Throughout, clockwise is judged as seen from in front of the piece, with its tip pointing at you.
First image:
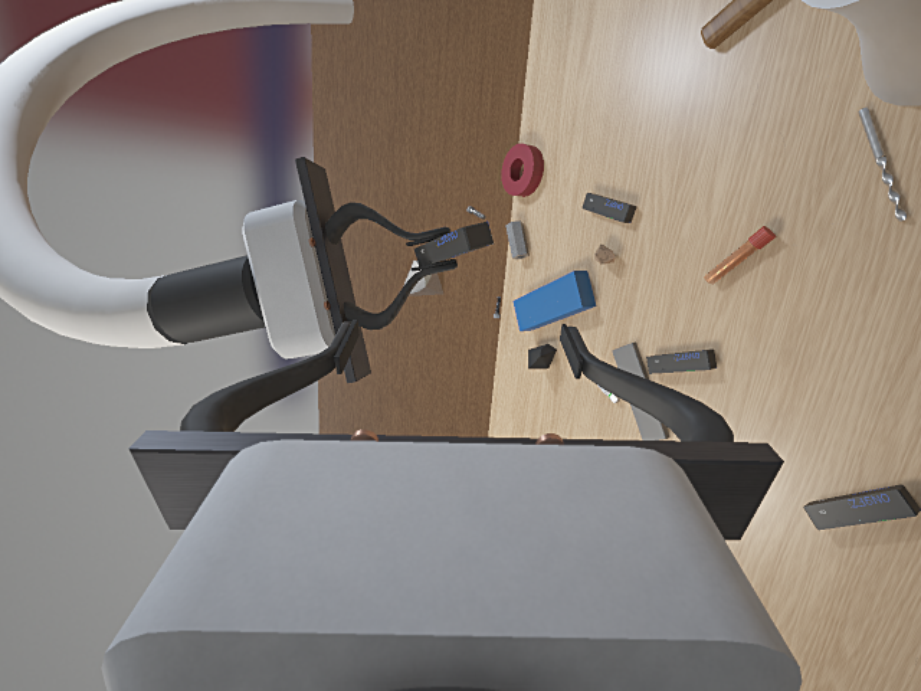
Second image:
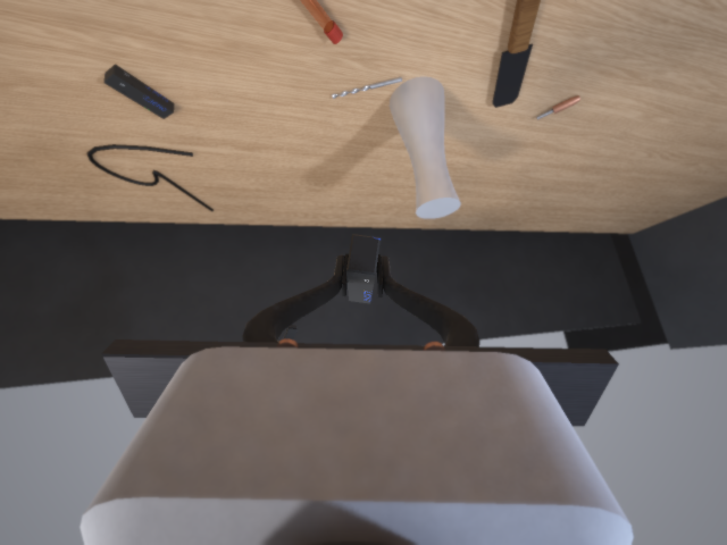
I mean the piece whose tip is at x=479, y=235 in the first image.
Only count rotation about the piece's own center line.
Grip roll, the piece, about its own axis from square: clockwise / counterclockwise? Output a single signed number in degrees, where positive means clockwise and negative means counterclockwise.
-7
